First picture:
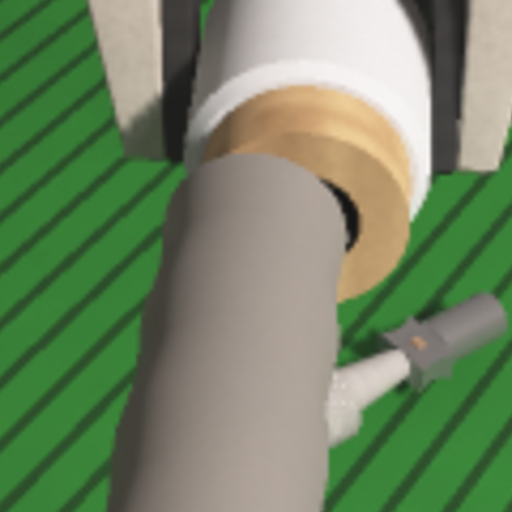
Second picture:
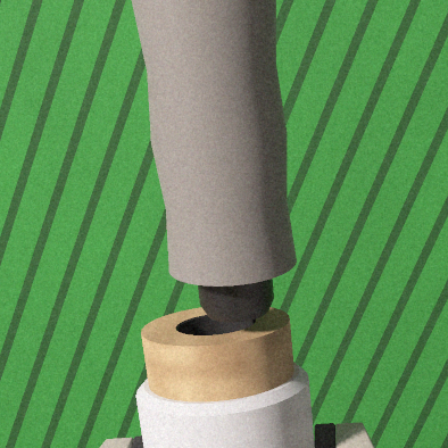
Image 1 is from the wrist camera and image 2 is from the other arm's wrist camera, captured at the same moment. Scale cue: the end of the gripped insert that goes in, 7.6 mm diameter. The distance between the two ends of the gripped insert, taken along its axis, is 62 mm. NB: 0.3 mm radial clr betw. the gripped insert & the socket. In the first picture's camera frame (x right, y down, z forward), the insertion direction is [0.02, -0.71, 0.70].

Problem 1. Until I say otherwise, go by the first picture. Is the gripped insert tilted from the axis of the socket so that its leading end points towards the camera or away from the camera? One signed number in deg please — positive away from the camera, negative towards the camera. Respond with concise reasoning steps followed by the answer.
If it were straight, the gripped insert would be seen about 37° from end-on
It's seen about 31° from end-on
Its tail end leans 37 - 31 = 6° towards the camera, so its leading end points away from the camera
=> 6

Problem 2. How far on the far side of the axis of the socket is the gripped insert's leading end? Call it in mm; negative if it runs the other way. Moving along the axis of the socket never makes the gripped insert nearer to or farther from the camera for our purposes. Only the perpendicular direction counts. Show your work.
The first picture: leading end at (260,198), socket at (303,222)
The second picture: leading end at (238,310), socket at (216,323)
Let g be the gap along the axis, d the offset away from the first picture's camera, and s the offset to the right in the first picture
s ≈ -3.2 mm
In the first picture it looks -1.5 mm out along the axis: 0.6 g + 0.8 d + 0.02 s = -1.5
In the second picture it looks 1.1 mm out along the axis: 0.97 g + 0.26 d + 0.06 s = 1.1
Solving: g = 2.3 mm, d = -3.5 mm
=> -3.5

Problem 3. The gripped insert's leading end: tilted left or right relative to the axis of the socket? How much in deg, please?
right, 1°
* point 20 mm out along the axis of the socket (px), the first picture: (288,406)
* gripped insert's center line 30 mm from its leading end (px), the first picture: (221,457)
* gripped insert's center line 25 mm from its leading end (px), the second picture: (210,54)
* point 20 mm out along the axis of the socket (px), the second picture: (193,131)
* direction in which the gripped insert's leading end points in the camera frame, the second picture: [0.04, 0.89, 0.45]
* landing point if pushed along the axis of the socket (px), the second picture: (240,331)
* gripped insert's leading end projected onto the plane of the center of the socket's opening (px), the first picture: (262,180)

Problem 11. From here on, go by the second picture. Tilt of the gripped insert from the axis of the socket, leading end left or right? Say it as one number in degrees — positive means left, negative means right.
0

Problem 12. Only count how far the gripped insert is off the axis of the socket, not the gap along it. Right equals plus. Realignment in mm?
-2.5 mm
